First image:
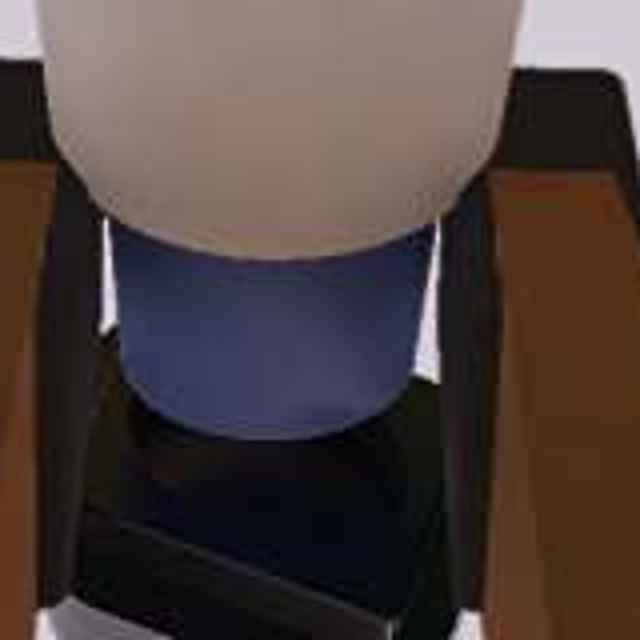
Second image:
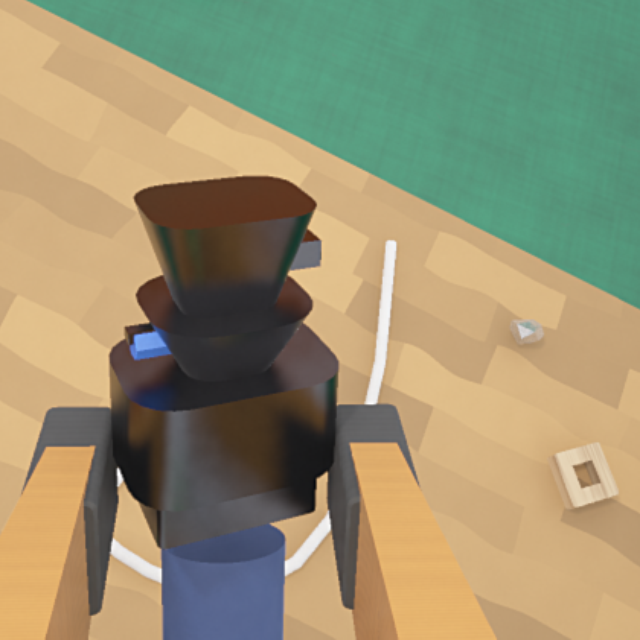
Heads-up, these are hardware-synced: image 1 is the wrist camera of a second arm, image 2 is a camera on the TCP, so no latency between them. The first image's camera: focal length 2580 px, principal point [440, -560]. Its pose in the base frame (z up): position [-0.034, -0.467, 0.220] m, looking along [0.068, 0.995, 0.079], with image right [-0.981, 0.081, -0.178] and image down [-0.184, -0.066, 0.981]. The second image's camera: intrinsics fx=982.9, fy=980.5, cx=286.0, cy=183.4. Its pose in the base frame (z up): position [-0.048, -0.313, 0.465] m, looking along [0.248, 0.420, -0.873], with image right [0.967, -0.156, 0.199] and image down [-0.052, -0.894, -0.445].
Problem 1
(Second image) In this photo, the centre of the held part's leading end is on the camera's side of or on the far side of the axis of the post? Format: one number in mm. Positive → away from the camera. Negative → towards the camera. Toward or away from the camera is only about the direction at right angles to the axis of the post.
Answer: -3.2

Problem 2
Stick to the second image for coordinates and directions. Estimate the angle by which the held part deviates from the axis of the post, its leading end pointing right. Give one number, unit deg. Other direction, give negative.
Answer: 0

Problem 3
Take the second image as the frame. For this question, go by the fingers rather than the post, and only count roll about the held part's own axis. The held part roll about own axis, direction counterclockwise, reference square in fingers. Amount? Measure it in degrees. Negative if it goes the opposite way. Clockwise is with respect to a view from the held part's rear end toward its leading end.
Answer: +19

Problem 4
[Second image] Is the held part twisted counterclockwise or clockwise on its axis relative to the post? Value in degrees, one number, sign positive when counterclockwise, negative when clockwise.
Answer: +19

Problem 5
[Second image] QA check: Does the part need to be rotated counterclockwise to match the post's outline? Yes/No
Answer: No

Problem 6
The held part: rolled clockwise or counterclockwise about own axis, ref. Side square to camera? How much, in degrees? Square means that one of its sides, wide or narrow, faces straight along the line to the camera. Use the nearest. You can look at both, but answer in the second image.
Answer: counterclockwise, 19°

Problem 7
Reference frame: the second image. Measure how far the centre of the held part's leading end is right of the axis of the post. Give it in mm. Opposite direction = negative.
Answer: -0.1
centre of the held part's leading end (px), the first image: [267, 446]
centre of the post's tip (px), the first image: [268, 352]
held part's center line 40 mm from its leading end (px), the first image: [261, 618]
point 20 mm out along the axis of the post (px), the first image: [266, 445]
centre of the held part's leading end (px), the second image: [222, 499]
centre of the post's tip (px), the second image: [223, 539]
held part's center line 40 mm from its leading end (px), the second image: [224, 265]
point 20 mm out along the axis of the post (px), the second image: [224, 431]
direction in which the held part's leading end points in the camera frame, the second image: [-0.03, 0.95, 0.32]
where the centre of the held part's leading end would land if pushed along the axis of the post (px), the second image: [222, 552]
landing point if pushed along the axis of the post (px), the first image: [269, 400]

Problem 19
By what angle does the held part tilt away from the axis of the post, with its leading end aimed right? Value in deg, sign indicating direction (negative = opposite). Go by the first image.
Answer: 0
